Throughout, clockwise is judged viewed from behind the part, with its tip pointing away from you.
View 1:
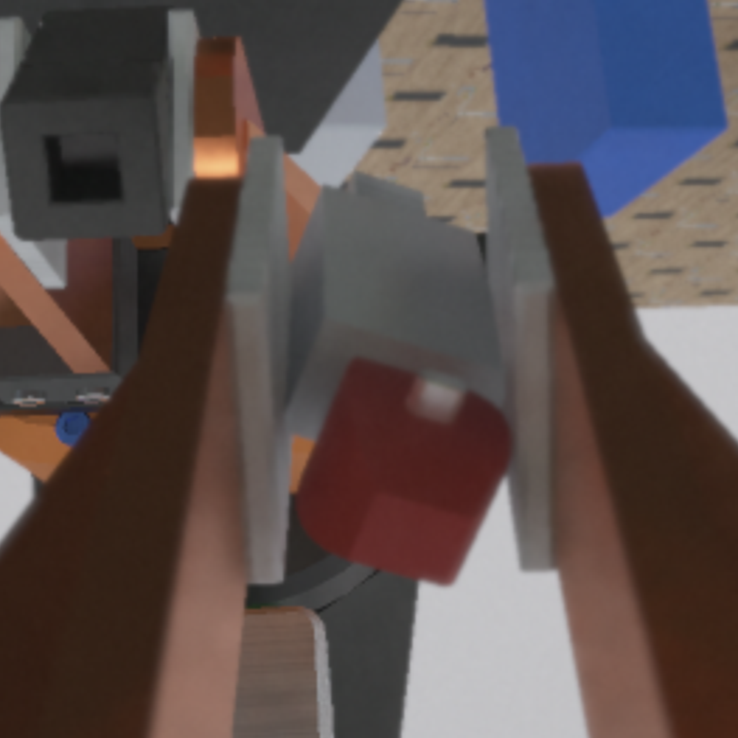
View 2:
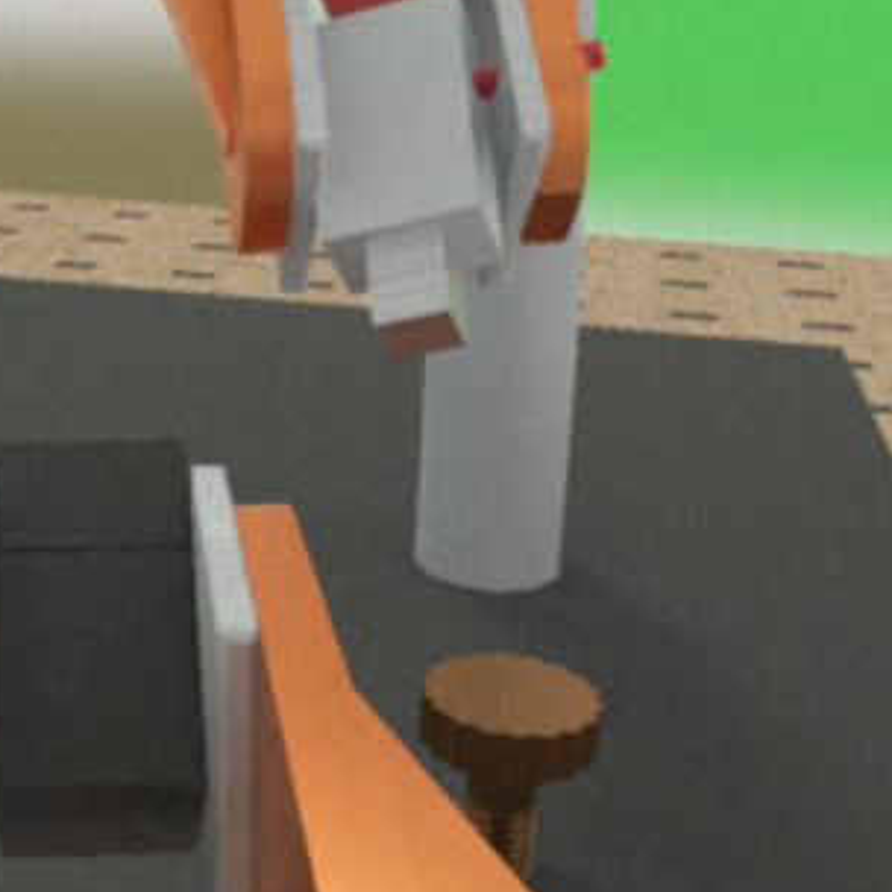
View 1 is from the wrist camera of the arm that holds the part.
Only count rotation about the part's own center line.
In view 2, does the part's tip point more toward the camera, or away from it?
Toward
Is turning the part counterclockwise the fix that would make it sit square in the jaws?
Yes
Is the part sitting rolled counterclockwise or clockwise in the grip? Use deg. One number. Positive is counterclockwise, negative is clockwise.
-23
